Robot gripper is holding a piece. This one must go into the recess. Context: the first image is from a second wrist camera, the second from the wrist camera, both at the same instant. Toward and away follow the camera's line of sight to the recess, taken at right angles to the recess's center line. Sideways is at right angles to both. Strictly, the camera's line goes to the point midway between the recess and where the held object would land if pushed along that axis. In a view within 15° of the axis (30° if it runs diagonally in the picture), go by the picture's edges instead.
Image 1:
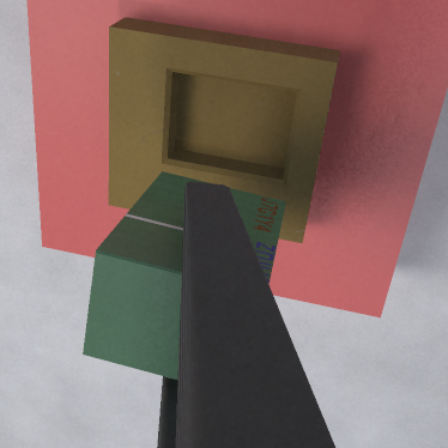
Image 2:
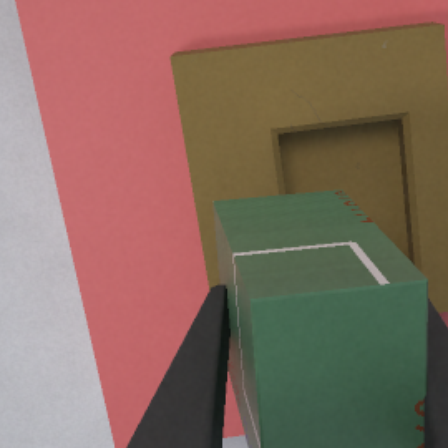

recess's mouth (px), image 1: (227, 128)
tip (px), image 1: (215, 227)
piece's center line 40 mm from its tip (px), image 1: (178, 308)
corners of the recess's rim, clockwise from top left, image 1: (170, 73), (296, 93), (282, 181), (166, 160)
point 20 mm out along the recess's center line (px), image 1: (210, 158)
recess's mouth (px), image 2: (349, 208)
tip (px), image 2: (283, 278)
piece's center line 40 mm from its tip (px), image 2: (333, 378)
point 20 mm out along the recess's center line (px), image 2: (360, 235)
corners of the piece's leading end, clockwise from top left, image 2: (212, 200), (341, 189), (346, 349), (226, 364)
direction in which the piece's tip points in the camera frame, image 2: [-0.23, -0.35, 0.91]
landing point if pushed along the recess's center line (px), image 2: (278, 237)
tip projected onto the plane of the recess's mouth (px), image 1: (236, 181)
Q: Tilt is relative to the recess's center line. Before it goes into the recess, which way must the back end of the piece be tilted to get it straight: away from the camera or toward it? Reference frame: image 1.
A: The back end must be tilted 8° away from the camera.
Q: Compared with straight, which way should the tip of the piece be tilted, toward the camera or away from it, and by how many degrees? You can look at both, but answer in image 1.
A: Toward the camera, 8°
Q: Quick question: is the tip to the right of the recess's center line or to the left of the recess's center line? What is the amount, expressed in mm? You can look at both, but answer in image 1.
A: right, 8.7 mm
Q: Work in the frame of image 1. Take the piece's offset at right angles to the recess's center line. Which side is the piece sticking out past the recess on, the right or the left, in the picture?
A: right
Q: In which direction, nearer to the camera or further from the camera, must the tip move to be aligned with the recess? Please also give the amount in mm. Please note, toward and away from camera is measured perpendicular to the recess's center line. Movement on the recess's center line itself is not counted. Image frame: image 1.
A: nearer, 12.7 mm
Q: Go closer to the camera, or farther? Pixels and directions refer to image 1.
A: Closer.
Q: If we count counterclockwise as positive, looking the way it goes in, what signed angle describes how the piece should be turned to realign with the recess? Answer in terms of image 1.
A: 4°
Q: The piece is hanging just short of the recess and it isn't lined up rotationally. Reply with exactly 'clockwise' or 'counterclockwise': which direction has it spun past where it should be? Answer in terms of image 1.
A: clockwise
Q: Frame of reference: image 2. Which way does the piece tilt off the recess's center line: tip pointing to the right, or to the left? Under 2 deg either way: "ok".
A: left
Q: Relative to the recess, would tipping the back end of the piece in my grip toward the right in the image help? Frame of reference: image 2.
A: No
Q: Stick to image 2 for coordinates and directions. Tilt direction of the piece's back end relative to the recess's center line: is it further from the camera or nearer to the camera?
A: further
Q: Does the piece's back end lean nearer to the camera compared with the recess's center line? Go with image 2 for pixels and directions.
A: no
